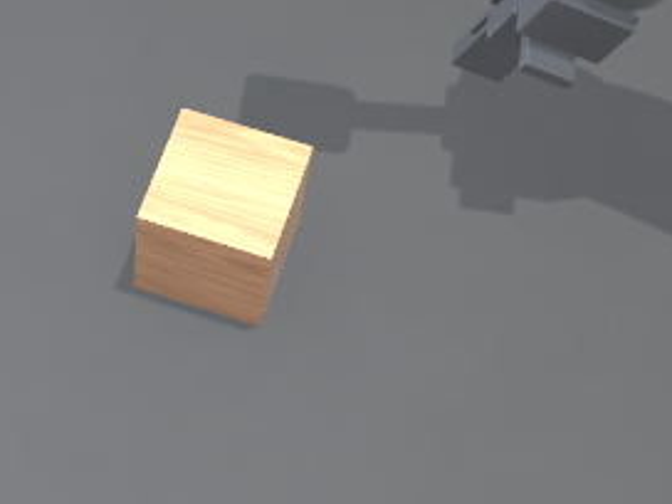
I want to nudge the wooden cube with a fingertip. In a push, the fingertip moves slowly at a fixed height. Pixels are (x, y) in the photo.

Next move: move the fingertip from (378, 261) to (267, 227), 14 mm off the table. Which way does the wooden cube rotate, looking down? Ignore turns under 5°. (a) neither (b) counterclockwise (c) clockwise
b
